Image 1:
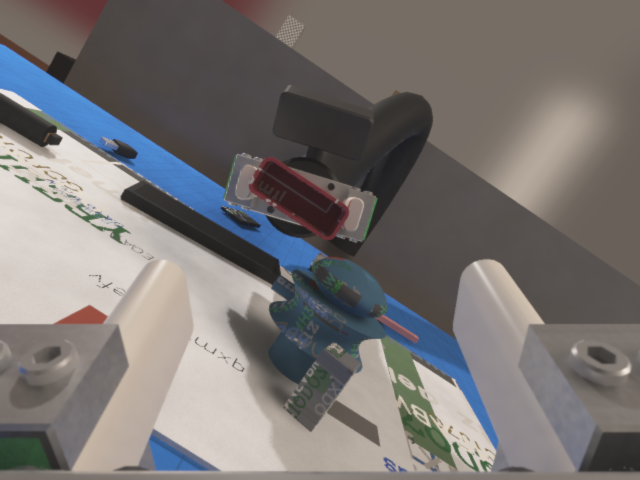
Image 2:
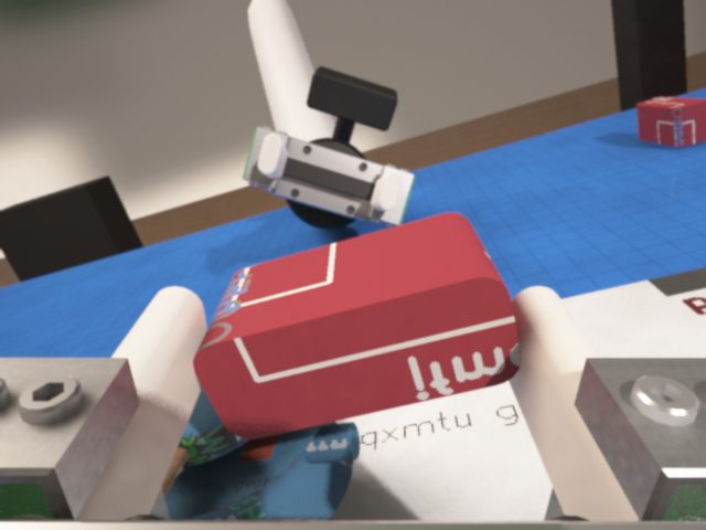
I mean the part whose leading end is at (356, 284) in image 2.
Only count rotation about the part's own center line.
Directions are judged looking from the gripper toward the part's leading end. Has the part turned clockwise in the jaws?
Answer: no
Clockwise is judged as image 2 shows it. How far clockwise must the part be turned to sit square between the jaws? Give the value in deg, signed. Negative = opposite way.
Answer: 16
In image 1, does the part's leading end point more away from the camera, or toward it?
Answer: toward
